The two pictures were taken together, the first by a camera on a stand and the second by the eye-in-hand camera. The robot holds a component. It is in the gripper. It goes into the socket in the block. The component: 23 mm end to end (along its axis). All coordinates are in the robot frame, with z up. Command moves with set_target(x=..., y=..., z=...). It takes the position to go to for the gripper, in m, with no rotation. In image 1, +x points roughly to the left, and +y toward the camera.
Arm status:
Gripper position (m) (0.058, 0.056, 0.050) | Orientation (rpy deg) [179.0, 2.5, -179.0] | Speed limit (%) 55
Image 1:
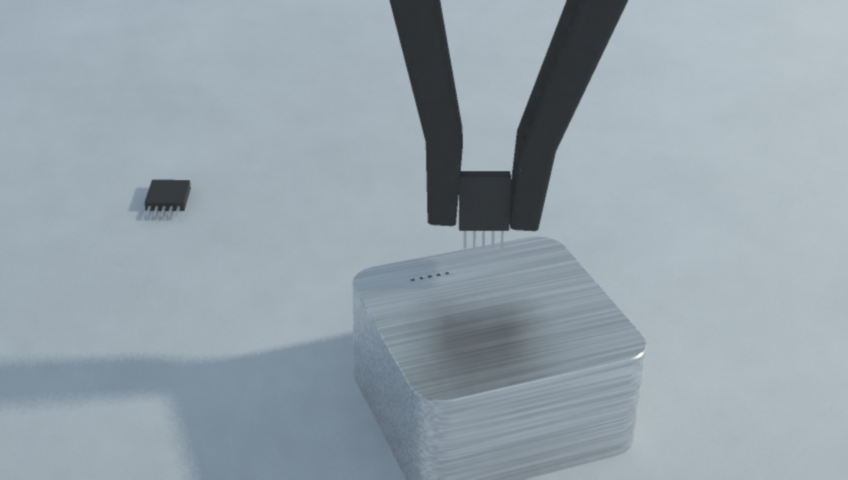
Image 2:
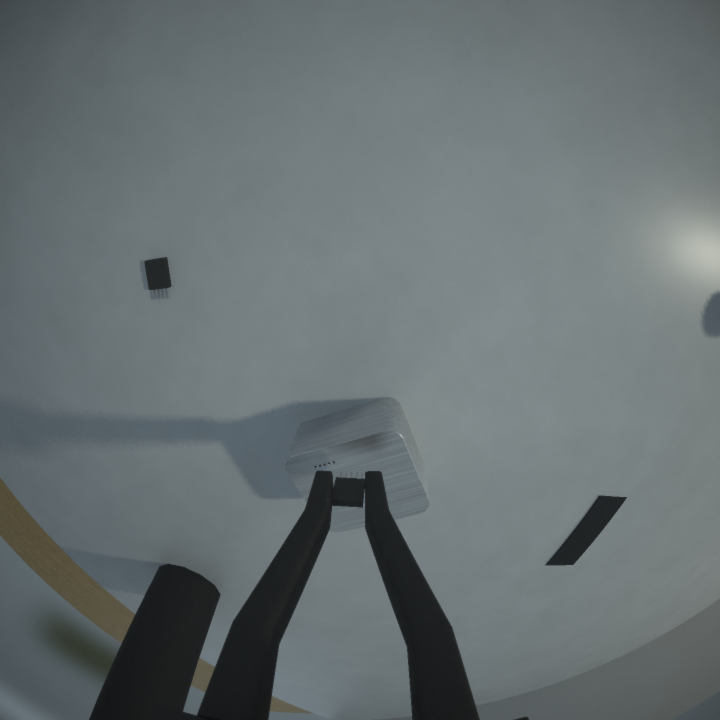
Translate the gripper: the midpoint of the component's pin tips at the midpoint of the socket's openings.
set_target(x=0.072, y=0.059, z=0.042)

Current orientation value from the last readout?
[179.0, 2.5, -179.0]
